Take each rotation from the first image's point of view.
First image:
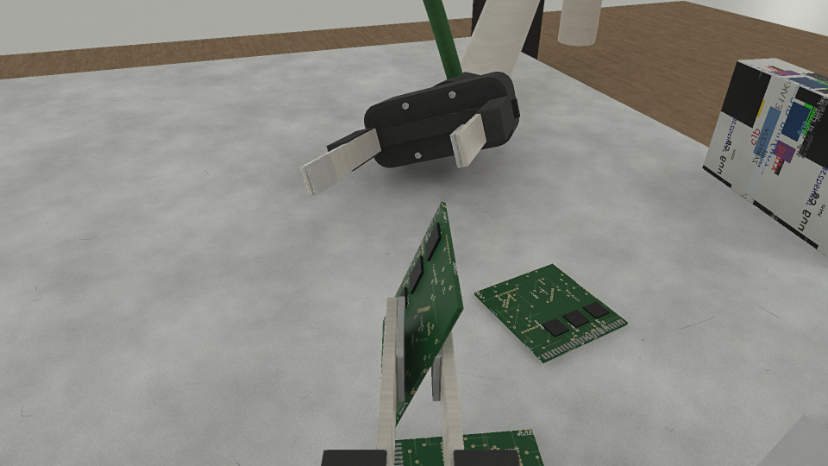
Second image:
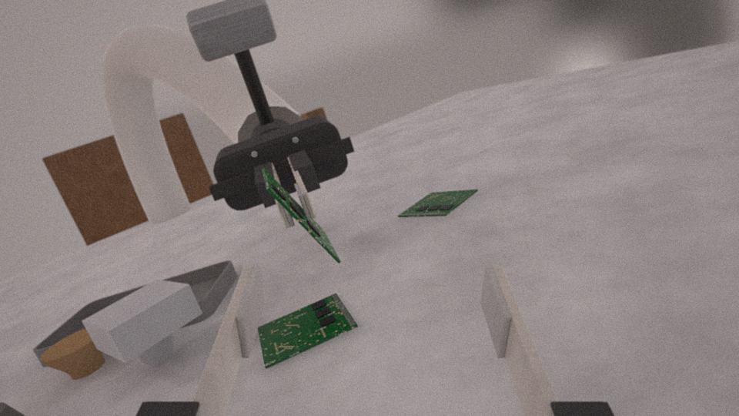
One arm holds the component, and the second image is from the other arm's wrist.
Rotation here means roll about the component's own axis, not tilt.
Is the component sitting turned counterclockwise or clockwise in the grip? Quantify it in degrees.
22° clockwise
